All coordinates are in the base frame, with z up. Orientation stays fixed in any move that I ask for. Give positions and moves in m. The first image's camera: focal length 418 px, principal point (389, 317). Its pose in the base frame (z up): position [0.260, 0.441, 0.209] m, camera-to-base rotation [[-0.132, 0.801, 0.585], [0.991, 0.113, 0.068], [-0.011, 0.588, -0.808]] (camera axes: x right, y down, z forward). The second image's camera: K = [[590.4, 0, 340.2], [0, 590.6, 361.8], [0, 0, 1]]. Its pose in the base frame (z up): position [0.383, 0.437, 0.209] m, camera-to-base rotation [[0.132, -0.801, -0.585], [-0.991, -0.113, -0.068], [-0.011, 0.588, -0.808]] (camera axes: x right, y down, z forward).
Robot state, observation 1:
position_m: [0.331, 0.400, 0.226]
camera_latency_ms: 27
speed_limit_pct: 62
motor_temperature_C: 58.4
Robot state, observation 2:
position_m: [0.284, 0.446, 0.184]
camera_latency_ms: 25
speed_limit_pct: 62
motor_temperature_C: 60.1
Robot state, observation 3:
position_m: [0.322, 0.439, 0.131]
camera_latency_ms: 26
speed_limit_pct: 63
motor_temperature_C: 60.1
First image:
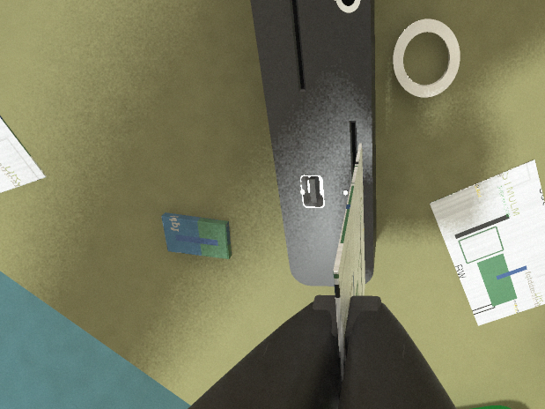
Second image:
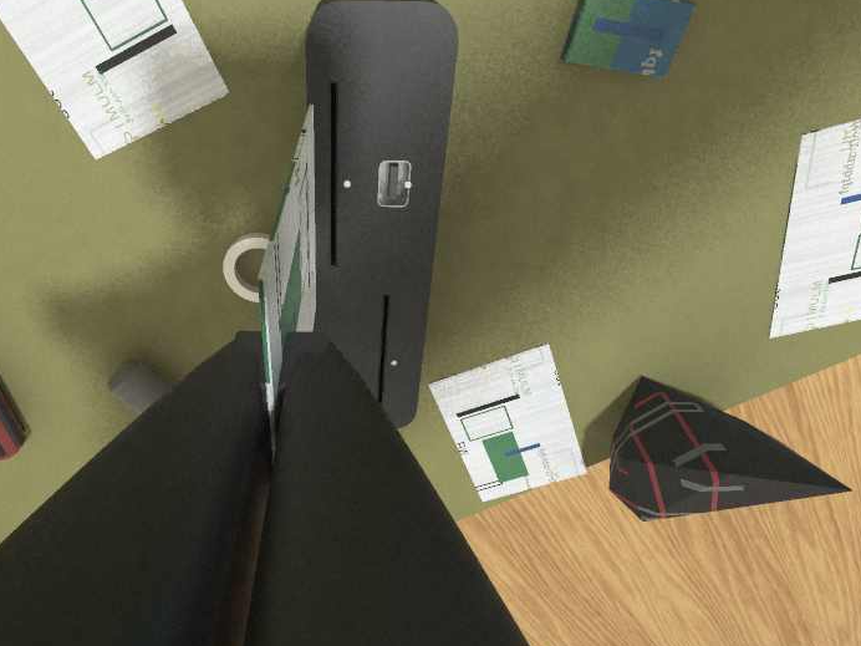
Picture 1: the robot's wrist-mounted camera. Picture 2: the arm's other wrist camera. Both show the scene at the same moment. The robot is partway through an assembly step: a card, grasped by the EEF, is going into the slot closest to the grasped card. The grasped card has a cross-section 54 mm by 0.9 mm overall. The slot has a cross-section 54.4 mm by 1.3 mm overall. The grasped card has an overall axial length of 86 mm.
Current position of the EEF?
[0.322, 0.439, 0.131]
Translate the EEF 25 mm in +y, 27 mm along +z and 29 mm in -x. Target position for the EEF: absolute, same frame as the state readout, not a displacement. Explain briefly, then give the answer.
Now at [0.322, 0.439, 0.131]
Move by [-0.029, 0.025, 0.027]
x: 0.322 - 0.029 = 0.293
y: 0.439 + 0.025 = 0.464
z: 0.131 + 0.027 = 0.158
Answer: [0.293, 0.464, 0.158]
